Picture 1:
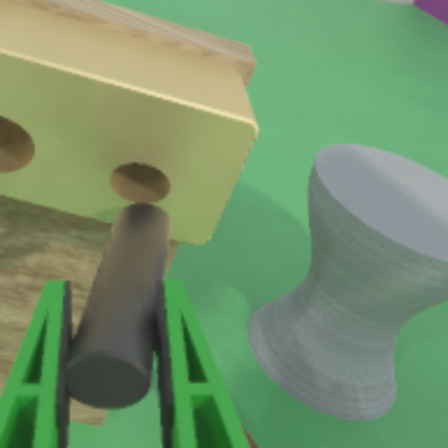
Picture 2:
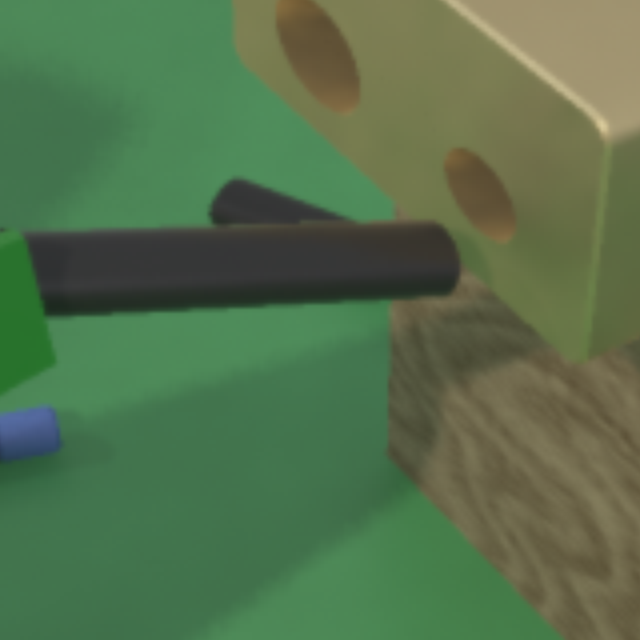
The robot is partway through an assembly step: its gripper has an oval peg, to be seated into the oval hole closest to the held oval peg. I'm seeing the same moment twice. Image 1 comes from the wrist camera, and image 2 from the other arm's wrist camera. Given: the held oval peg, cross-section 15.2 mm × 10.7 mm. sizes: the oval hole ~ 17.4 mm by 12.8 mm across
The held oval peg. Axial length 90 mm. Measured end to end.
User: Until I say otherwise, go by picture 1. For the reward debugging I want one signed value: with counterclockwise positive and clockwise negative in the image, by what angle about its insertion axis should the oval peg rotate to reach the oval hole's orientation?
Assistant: -17.7°

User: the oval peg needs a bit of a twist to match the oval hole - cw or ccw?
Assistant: cw

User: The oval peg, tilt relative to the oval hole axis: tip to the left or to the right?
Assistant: Right

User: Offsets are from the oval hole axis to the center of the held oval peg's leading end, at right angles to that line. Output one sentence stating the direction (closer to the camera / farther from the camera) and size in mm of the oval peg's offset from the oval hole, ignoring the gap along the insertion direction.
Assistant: The oval peg is 7 mm farther from the camera.

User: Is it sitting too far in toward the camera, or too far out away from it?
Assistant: Too far out away from it

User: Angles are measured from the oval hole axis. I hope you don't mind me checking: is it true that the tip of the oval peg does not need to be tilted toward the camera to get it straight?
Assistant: No

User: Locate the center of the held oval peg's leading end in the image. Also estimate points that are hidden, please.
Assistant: (143,221)

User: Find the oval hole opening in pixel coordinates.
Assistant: (140,183)

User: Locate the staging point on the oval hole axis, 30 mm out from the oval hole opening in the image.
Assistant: (143,248)

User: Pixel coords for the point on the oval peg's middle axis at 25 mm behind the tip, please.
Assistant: (135,252)

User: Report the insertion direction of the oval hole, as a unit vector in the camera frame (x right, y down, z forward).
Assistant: [0.00, -0.47, 0.89]

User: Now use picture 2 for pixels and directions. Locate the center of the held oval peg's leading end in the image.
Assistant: (437,258)

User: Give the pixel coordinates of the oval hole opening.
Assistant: (479,194)

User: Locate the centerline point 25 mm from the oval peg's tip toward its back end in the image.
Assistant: (276,264)

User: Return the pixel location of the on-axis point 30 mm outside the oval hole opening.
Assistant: (301,267)

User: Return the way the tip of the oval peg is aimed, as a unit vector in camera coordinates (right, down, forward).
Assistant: [0.84, -0.05, 0.53]

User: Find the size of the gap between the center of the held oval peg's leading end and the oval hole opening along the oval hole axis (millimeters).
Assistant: 9

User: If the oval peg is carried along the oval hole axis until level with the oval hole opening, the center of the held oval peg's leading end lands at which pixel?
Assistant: (488,237)

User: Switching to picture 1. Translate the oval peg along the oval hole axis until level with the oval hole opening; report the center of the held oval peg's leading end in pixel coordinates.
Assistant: (141,203)
